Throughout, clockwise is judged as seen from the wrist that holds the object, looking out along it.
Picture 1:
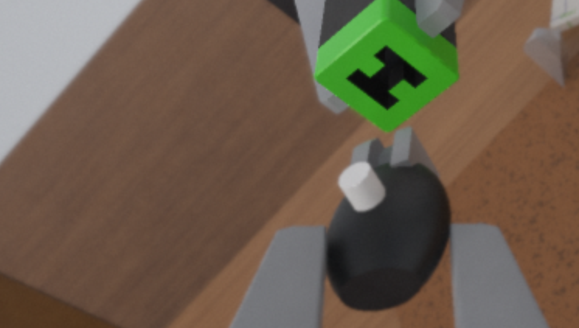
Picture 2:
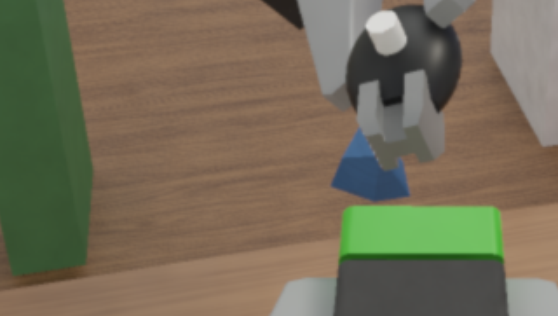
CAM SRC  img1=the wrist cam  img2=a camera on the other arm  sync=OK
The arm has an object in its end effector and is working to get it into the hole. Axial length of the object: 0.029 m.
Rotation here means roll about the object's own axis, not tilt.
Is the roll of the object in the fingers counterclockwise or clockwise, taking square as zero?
counterclockwise
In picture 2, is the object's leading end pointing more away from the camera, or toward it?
toward
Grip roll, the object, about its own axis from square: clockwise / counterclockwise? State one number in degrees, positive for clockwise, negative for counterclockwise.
-27
